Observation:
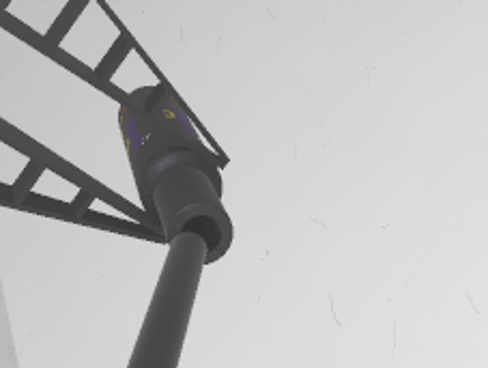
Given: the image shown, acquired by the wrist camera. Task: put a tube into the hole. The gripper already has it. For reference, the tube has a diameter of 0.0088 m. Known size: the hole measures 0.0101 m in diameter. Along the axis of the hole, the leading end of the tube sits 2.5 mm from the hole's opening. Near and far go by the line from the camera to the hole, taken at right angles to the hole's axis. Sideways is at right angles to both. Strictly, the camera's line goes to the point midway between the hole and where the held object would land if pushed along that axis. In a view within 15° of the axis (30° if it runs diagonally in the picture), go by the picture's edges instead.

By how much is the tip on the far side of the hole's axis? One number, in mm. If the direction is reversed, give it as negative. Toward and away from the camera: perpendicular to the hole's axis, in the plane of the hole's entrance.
+1.1

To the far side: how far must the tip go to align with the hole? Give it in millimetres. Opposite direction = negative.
-1.1

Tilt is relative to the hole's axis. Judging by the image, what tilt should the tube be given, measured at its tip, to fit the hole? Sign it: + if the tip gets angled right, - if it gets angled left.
-13°

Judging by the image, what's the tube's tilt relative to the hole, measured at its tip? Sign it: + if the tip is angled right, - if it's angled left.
13°

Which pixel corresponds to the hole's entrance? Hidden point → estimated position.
[200, 235]

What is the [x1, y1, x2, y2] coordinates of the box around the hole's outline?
[179, 215, 221, 254]

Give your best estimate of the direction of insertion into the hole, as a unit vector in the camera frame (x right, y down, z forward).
[-0.08, -0.29, 0.95]

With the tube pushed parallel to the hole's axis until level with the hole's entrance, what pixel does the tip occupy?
[187, 245]

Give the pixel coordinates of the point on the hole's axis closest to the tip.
[202, 238]

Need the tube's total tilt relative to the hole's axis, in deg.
14
